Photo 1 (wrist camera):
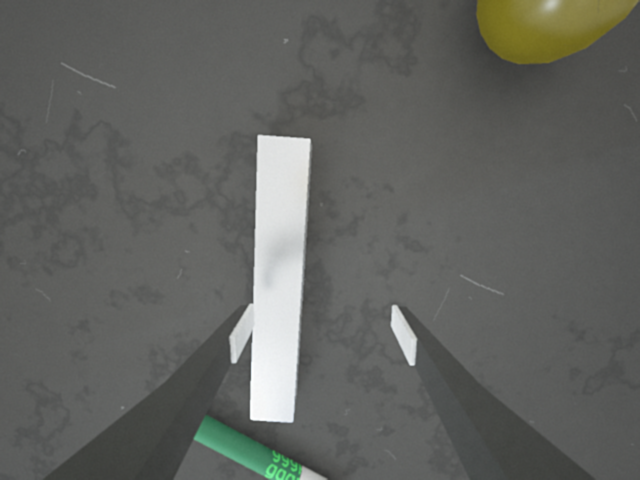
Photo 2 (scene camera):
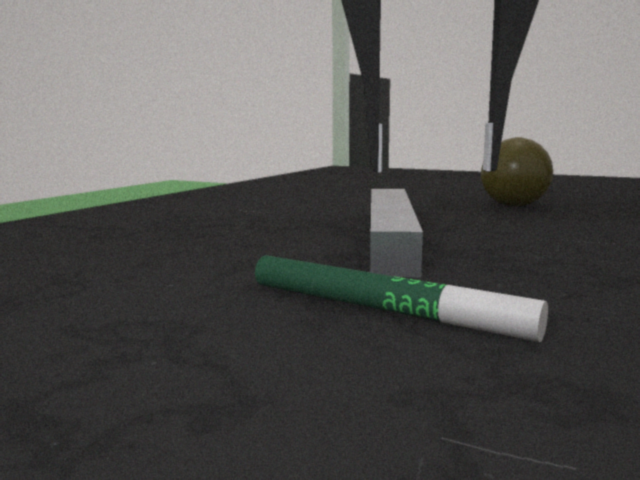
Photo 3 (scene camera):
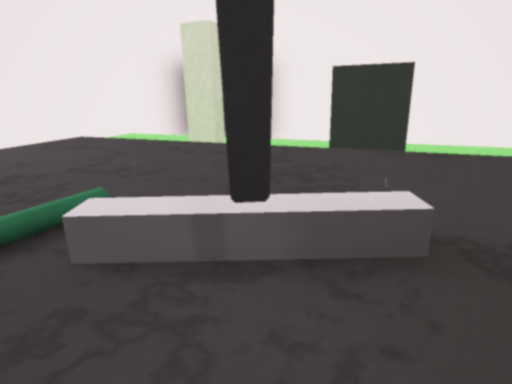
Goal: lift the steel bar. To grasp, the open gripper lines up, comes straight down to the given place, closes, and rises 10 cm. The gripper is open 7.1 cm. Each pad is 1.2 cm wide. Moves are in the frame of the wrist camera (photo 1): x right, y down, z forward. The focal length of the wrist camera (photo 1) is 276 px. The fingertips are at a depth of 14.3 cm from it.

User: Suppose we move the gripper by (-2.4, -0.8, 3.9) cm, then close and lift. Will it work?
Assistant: Yes.

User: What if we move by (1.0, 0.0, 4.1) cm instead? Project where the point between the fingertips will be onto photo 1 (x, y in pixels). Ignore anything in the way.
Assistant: (336, 298)

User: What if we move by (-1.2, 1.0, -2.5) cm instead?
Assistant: (295, 354)
